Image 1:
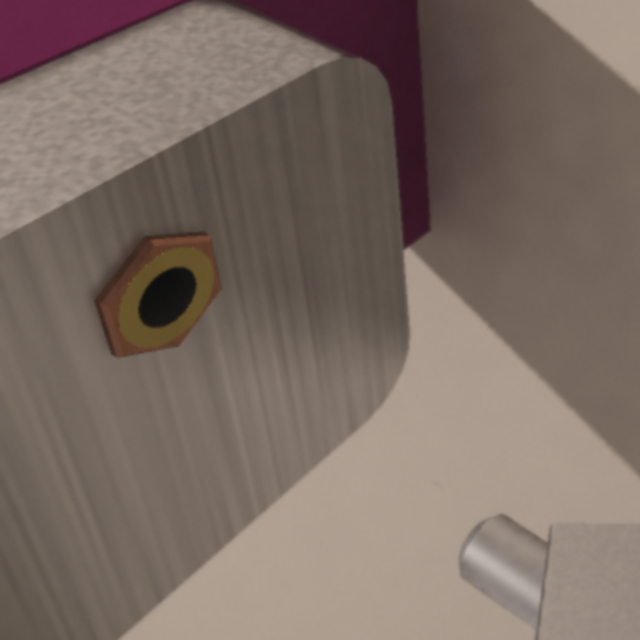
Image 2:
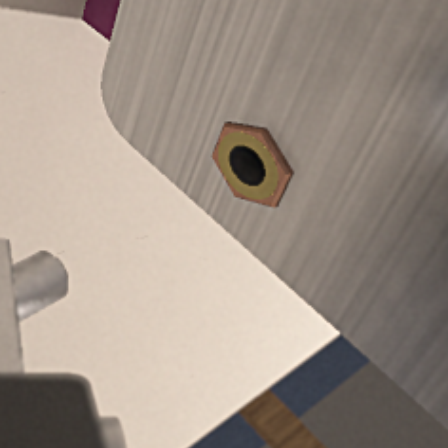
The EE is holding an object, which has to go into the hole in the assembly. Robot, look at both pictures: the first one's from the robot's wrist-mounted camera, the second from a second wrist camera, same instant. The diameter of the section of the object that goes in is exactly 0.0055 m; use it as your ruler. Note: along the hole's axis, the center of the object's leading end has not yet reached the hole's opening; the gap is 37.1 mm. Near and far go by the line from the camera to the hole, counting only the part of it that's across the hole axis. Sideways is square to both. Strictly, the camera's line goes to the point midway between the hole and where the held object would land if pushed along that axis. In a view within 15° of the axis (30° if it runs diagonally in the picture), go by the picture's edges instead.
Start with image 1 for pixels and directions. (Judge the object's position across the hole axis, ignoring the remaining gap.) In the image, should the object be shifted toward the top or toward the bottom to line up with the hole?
Toward the top
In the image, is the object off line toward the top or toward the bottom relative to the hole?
Toward the bottom
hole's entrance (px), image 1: (167, 297)
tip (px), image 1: (475, 541)
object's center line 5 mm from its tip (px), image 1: (527, 576)
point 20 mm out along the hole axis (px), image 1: (332, 399)
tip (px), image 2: (57, 271)
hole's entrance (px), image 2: (247, 165)
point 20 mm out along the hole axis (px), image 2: (144, 215)
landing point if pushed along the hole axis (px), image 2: (267, 166)
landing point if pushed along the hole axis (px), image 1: (147, 331)
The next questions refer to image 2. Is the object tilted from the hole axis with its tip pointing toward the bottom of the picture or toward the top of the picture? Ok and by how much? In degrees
1 degree up
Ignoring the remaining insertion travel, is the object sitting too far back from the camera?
No.
